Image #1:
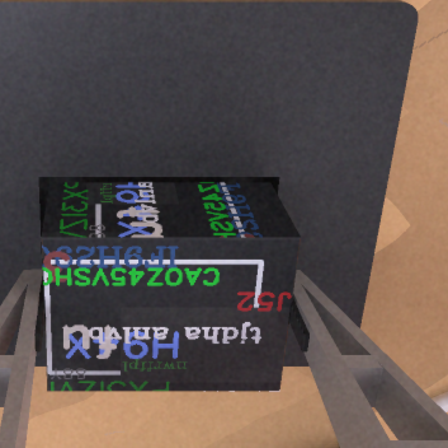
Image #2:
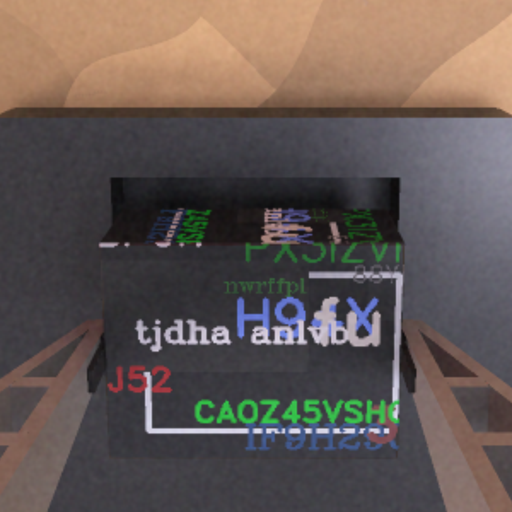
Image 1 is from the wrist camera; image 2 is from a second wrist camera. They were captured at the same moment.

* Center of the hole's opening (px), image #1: [155, 257]
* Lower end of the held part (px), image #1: [157, 253]
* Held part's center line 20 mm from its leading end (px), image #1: [165, 310]
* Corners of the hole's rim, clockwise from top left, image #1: [38, 177], [279, 177], [261, 330], [44, 330]
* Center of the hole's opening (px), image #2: [255, 287]
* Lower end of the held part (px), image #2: [255, 304]
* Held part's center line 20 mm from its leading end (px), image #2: [253, 347]
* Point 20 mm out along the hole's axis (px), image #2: [253, 328]
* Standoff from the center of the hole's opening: 2.1 mm
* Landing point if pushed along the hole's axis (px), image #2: [255, 300]
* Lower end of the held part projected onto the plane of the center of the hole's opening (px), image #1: [156, 248]
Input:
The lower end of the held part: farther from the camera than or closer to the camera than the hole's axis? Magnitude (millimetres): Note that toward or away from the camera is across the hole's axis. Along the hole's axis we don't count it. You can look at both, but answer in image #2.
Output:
Farther, 2.9 mm
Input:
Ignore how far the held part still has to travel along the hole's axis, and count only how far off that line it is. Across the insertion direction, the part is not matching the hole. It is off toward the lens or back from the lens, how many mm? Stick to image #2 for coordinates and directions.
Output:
Back from the lens, 2.9 mm.
